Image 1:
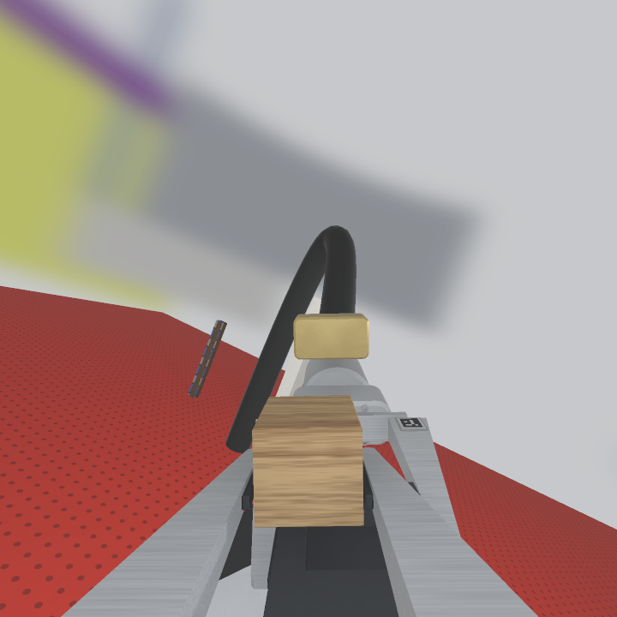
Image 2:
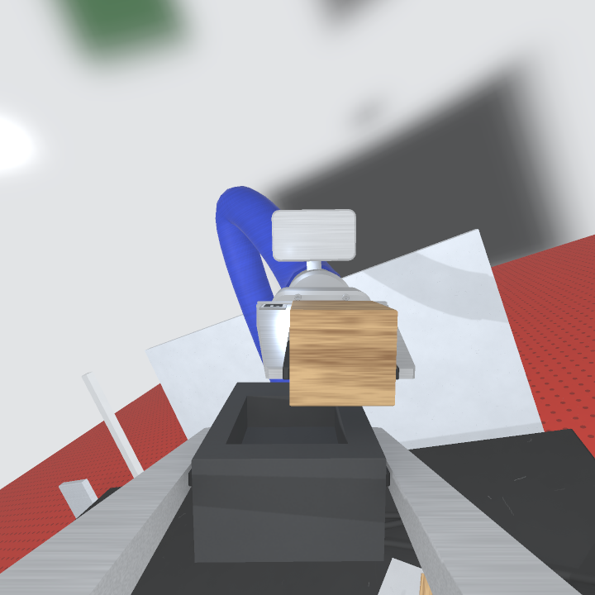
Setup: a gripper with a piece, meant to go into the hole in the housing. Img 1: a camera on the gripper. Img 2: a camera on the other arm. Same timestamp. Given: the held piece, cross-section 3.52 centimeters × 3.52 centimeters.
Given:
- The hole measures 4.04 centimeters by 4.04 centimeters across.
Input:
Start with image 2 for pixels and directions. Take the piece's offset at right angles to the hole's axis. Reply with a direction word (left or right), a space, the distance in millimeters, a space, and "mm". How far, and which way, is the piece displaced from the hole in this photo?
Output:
right 18.5 mm
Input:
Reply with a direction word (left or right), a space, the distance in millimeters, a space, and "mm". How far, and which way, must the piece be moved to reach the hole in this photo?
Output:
left 18.5 mm
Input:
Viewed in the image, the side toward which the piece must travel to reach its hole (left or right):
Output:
Left
